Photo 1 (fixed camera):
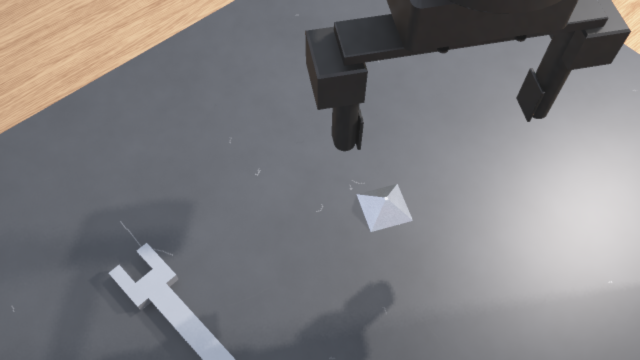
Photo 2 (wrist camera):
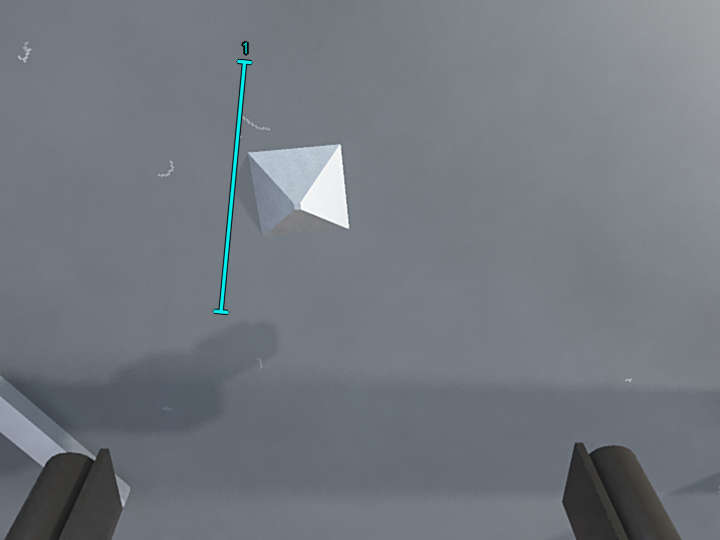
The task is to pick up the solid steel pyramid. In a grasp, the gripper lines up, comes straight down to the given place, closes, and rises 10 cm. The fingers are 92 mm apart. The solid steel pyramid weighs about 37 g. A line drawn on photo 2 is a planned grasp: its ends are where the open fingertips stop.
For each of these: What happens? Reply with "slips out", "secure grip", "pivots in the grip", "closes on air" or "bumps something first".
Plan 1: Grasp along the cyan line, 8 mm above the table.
closes on air
